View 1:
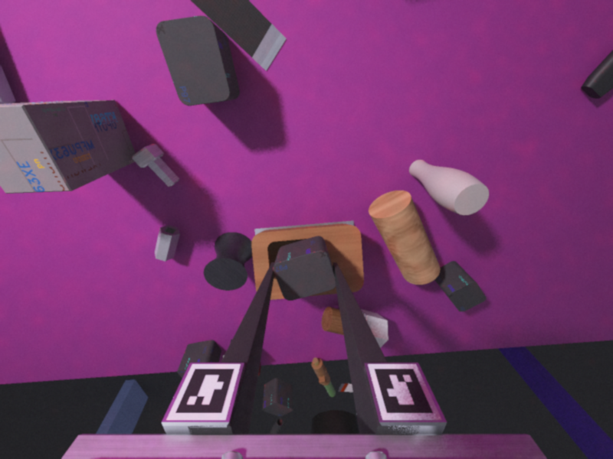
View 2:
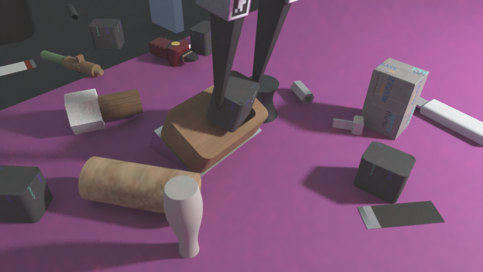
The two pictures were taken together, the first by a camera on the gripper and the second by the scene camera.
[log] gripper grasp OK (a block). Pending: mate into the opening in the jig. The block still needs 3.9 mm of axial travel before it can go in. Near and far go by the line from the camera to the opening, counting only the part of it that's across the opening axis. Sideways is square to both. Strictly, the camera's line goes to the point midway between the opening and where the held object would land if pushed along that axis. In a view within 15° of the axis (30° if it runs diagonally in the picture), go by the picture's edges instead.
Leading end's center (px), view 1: (305, 257)
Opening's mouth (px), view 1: (292, 259)
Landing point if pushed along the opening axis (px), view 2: (226, 117)

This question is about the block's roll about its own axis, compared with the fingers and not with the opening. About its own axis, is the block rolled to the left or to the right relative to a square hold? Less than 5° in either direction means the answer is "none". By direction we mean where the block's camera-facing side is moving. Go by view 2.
Right
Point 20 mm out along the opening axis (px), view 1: (292, 265)
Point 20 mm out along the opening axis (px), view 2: (242, 97)
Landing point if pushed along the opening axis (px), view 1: (305, 256)
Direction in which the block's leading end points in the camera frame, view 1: [0.01, -0.27, 0.96]

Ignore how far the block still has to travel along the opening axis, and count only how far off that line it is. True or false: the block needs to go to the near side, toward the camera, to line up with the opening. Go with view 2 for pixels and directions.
False

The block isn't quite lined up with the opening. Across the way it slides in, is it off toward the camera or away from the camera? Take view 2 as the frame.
toward

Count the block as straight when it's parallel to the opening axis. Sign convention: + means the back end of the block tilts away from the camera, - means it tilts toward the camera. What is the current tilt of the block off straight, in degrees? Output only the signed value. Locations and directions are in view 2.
+7

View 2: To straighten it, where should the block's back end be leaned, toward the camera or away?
It should be leaned toward the camera.
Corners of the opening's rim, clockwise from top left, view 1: (266, 242), (315, 237), (318, 275), (270, 280)

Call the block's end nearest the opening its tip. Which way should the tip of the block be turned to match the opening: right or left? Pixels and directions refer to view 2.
Left

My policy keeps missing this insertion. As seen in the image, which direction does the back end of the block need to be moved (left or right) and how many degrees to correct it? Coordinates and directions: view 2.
Right, 10 degrees
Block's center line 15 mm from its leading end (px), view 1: (305, 266)
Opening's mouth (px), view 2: (233, 111)
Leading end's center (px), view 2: (228, 114)
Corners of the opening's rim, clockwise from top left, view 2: (207, 108), (235, 90), (258, 114), (230, 133)
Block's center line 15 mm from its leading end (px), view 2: (232, 101)

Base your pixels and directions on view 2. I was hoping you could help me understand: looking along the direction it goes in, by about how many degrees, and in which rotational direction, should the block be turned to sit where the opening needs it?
13° clockwise

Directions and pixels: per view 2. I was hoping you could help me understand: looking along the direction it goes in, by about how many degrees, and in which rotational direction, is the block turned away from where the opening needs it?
13° counterclockwise
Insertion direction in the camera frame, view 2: [-0.36, 0.50, 0.79]
